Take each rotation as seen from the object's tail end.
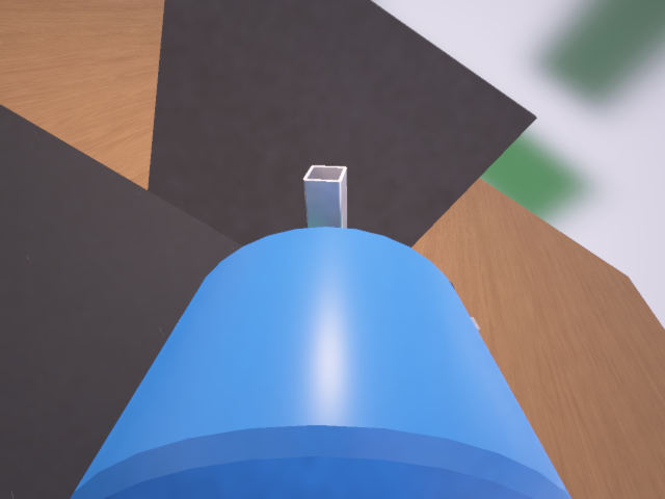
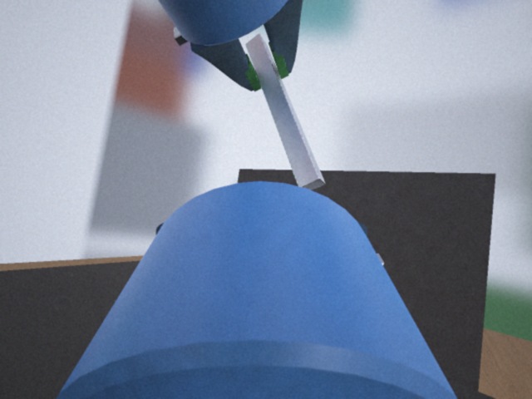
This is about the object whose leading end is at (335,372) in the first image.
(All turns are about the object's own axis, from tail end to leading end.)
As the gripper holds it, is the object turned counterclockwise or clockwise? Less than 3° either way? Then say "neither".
clockwise
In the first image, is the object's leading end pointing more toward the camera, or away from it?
away
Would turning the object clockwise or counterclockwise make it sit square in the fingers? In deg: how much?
11° counterclockwise
